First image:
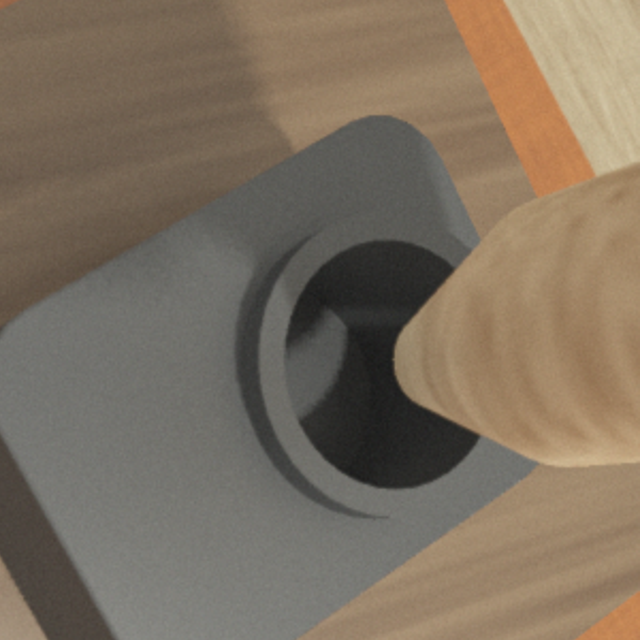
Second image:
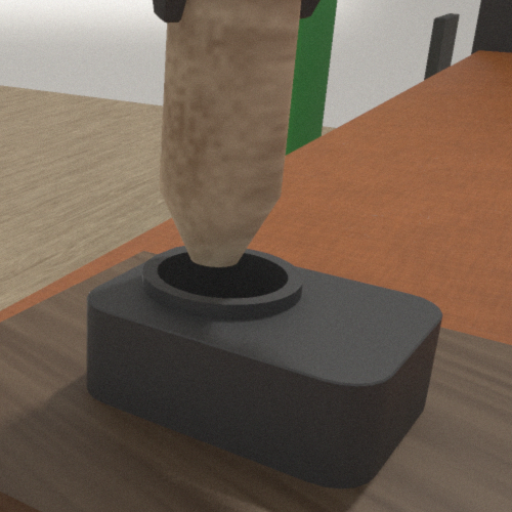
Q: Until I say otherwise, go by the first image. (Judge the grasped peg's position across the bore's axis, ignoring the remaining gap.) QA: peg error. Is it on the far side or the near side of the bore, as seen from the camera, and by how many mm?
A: Far side, 3.8 mm

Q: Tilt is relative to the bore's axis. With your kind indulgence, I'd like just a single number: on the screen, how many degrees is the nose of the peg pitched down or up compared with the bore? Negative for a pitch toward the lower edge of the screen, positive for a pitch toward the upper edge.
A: +2°

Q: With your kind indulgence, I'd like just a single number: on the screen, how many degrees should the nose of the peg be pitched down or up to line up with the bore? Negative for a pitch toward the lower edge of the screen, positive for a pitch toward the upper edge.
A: -2°

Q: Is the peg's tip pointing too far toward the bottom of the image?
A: No
